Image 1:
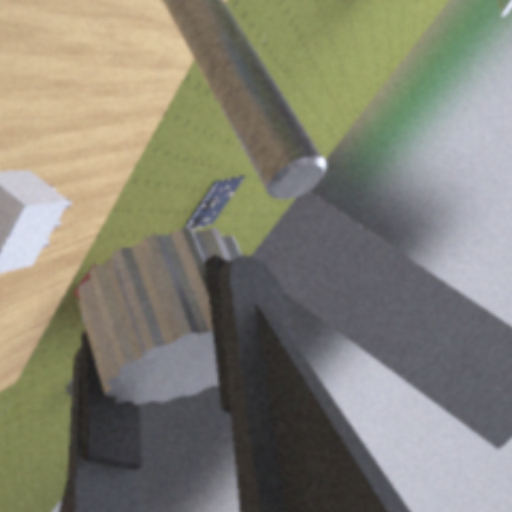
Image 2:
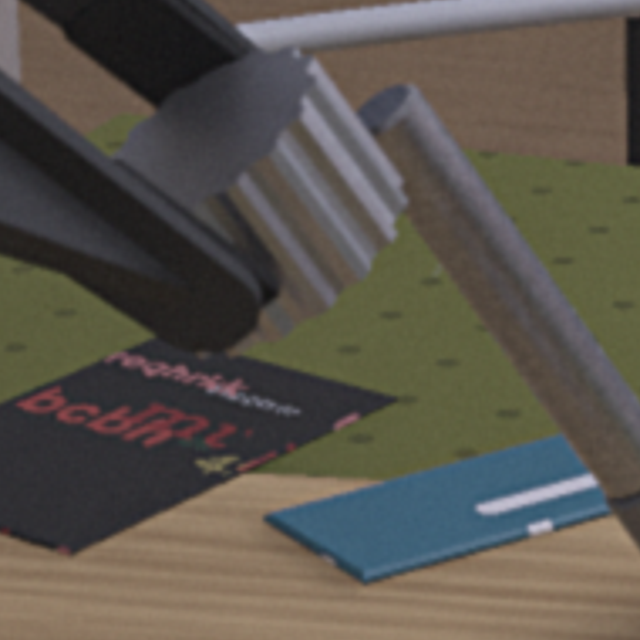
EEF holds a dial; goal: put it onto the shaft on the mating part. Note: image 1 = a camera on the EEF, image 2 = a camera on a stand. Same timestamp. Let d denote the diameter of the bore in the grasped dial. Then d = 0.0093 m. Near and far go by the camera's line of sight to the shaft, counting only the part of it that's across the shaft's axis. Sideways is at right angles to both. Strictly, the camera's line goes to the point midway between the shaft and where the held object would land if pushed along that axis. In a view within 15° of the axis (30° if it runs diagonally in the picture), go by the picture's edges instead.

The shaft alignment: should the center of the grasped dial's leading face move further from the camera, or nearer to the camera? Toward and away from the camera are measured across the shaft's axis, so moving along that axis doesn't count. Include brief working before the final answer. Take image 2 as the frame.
Image 2: leading end at [291, 260], shaft at [379, 107]
Image 1: leading end at [157, 277], shaft at [298, 182]
Let g be the gap along the axis, d the offset away from image 2's camera, and s the offset to the right in image 2
s ≈ -16.7 mm
In image 2 it looks -7.3 mm out along the axis: 0.92 g + 0.38 d + 0.01 s = -7.3
In image 1 it looks 2.3 mm out along the axis: 0.86 g - 0.37 d + 0.35 s = 2.3
Solving: g = 0.7 mm, d = -20.4 mm
=> Further
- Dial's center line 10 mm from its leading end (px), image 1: [177, 330]
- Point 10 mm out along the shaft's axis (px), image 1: [329, 235]
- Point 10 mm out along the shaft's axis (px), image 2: [328, 35]
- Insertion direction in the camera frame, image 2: [0.55, 0.79, 0.28]
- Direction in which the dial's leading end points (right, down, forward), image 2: [0.55, 0.78, 0.32]
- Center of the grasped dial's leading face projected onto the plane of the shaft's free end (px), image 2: [295, 265]
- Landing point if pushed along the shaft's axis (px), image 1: [156, 274]
